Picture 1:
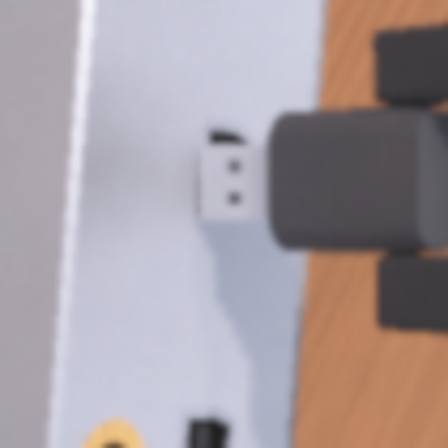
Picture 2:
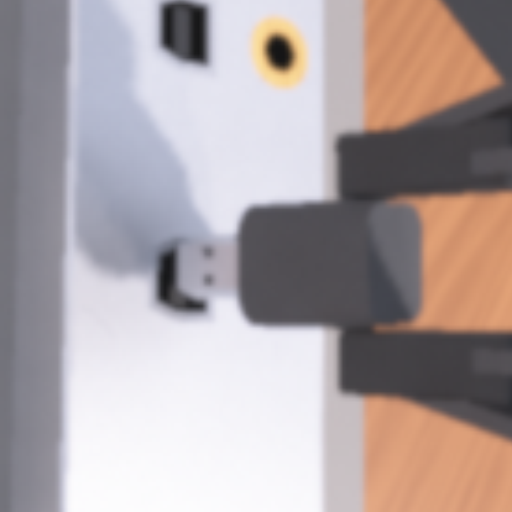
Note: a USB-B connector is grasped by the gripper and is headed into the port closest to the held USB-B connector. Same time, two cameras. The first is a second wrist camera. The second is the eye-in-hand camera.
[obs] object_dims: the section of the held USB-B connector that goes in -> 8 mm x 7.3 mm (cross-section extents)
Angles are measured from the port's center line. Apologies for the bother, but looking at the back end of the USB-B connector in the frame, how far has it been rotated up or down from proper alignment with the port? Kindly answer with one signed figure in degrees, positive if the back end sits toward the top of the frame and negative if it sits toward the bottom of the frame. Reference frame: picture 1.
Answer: +3°
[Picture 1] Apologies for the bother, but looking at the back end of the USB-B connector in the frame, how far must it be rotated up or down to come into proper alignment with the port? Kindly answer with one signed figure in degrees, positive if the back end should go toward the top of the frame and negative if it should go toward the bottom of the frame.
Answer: -3°
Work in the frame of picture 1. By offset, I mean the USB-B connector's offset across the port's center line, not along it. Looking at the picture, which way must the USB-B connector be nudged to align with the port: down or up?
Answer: Up
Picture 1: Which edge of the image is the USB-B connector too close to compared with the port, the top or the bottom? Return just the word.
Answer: bottom
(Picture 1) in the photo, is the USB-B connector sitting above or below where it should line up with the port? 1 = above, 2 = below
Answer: 2
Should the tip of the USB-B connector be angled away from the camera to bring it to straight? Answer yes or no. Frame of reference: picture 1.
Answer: no
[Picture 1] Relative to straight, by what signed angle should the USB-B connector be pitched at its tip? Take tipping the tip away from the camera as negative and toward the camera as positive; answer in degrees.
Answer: +8°
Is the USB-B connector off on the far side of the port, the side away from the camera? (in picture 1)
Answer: No
